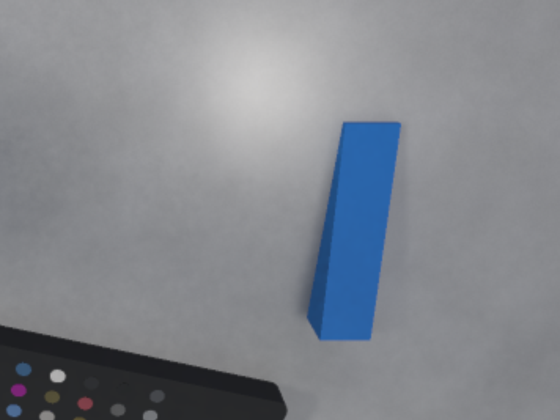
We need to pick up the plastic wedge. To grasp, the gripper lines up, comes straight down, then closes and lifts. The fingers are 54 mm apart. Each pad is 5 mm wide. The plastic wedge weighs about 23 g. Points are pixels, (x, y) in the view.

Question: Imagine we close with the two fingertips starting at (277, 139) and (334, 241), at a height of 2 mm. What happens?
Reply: A finger hits the plastic wedge on the way in.
